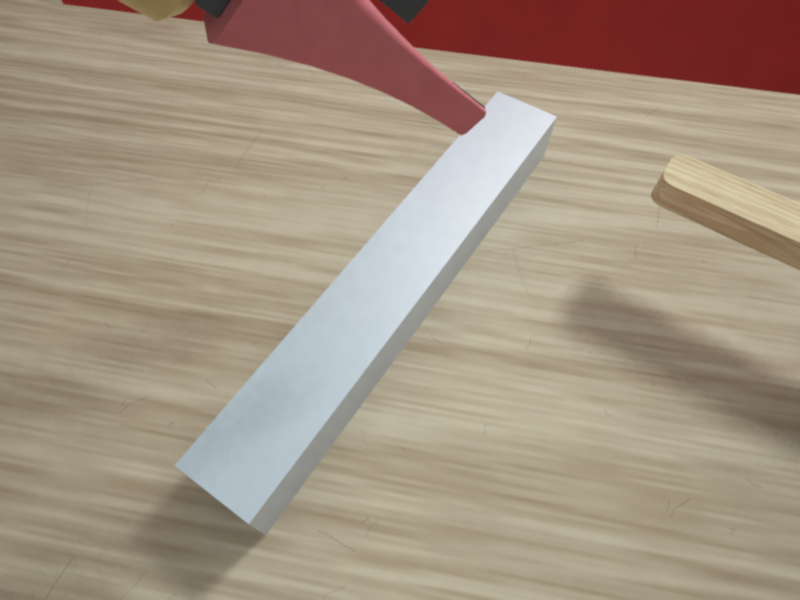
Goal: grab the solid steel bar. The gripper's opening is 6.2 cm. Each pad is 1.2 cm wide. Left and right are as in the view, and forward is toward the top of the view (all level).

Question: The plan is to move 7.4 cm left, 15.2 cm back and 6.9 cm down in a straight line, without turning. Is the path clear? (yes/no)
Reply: yes
